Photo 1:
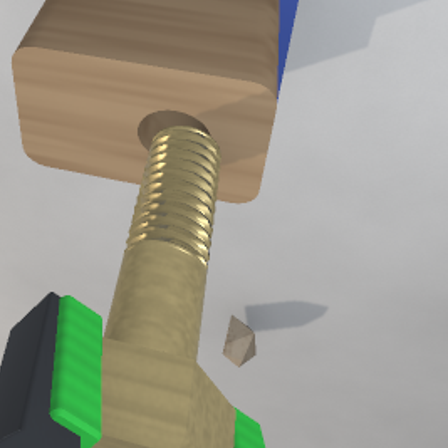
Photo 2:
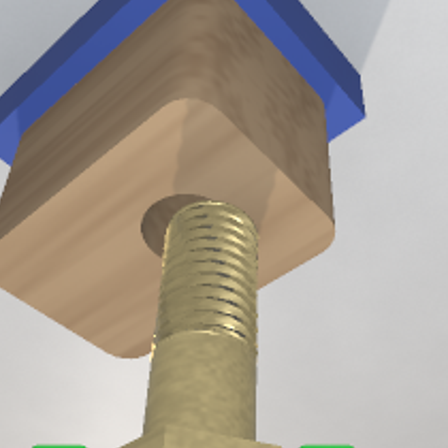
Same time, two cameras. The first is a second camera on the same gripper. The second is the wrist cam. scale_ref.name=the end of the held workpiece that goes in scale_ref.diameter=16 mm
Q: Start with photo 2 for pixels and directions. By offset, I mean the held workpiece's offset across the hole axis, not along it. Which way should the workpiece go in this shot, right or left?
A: It should go left.
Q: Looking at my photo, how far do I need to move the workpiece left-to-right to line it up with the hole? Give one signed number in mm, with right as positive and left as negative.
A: -3.9 mm
